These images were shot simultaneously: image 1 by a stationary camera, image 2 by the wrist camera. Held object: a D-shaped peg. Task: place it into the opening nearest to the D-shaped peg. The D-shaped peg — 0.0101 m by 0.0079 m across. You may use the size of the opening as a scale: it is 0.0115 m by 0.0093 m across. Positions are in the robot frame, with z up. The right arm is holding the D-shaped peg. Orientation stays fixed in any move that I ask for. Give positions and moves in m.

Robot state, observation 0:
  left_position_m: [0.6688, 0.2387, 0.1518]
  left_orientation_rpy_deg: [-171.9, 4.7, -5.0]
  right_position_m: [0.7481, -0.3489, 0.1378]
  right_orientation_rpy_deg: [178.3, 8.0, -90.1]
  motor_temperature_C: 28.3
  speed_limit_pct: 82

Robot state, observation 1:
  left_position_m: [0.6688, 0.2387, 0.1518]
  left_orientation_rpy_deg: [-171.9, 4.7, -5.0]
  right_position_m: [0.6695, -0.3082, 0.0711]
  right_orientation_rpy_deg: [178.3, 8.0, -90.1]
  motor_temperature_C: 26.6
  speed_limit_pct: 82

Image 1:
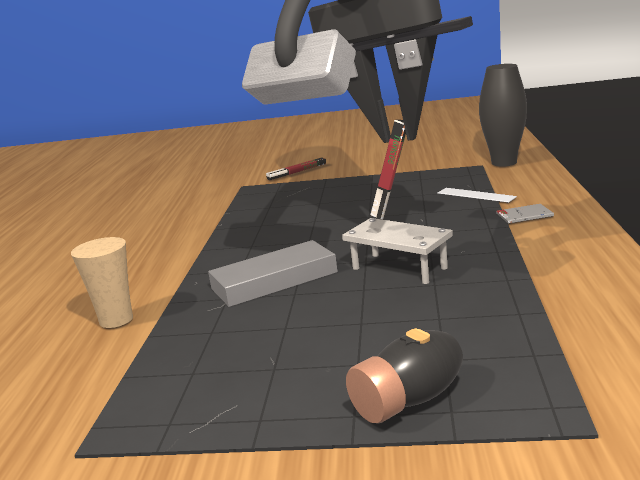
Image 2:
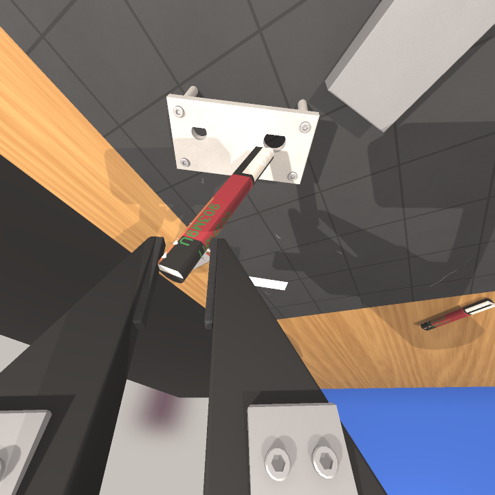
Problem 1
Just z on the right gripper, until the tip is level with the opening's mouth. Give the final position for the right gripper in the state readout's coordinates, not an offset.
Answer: [0.6695, -0.3082, 0.0582]
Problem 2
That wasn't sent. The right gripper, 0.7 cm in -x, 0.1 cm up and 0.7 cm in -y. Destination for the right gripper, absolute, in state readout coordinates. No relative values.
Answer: [0.6625, -0.3152, 0.0721]
